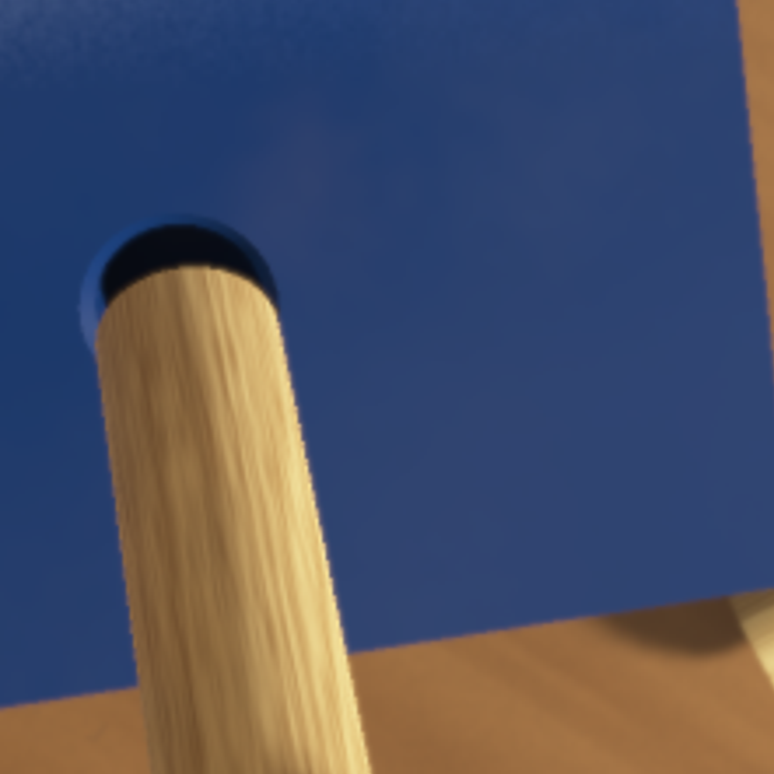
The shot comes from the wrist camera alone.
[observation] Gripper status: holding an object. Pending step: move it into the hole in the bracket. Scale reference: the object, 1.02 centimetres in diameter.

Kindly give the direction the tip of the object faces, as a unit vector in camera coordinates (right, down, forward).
[-0.16, -0.68, 0.72]
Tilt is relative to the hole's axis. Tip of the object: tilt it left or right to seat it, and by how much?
Right by 8°
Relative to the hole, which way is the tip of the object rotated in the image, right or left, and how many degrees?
Left, 8 degrees
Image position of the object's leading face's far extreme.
(177, 409)
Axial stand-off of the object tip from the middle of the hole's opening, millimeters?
21 mm
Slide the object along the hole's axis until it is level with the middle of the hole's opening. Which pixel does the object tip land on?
(193, 229)
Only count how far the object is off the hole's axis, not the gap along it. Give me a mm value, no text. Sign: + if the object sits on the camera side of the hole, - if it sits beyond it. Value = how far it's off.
5
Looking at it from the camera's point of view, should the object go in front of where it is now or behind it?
behind
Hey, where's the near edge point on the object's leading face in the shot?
(197, 267)
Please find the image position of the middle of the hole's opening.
(179, 309)
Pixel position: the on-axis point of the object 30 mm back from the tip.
(255, 745)
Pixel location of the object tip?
(187, 339)
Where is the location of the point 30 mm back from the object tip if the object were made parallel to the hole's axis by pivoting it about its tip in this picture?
(174, 554)
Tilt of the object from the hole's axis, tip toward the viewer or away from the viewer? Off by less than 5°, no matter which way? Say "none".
Toward
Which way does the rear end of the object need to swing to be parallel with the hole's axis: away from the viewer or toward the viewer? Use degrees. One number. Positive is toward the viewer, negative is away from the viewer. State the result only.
21
